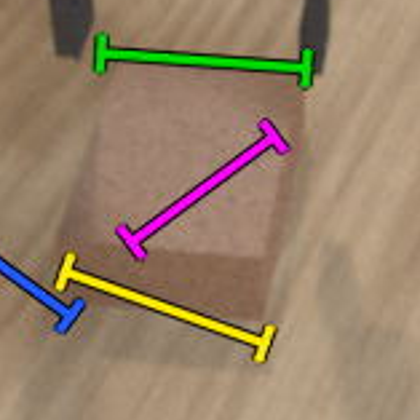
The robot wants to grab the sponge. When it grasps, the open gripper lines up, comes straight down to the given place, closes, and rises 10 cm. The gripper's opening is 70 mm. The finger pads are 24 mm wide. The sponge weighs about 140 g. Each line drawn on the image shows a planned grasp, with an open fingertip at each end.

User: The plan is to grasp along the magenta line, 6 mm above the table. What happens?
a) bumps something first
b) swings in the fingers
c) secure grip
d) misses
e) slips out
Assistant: a
